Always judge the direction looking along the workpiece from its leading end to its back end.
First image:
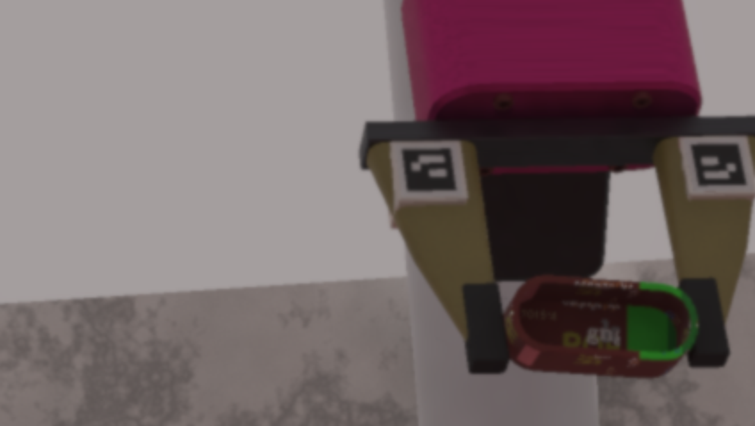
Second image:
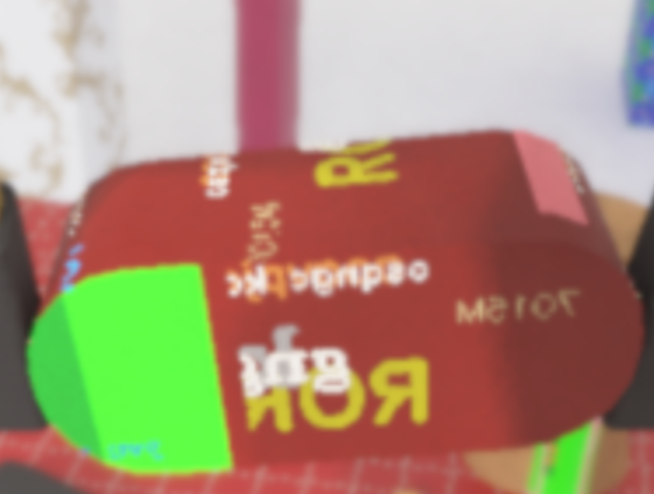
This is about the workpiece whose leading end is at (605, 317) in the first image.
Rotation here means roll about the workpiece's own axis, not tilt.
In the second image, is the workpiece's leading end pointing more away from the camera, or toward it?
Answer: Away

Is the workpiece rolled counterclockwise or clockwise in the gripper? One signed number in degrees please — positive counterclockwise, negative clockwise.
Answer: -5.8
